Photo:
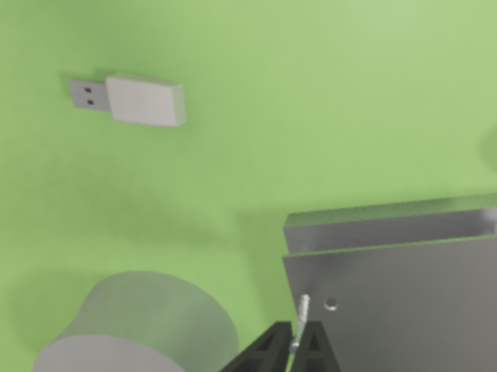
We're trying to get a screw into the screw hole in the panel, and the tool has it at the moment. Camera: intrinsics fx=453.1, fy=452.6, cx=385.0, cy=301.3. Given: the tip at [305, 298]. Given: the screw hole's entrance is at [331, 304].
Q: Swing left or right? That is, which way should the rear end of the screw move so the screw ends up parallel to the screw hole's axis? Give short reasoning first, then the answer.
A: Tip at [305, 298]
20 mm back along its center line: [299, 334]
If it were straight, that would be at [295, 334]
The difference has a component of 3.6 px right
At about 3.3 px/mm, that's 3.6 / 3.3 = 1.1 mm
Its rear end leans asin(1.1 / 20) = 3° that way, so its tip points left
Answer: Left
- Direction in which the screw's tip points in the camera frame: [-0.06, -0.56, 0.82]
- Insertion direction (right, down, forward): [0.00, -0.56, 0.83]
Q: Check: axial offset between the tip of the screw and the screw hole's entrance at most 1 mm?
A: Yes
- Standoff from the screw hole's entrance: 0.2 mm
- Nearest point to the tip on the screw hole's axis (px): [331, 304]
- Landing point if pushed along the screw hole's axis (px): [305, 297]
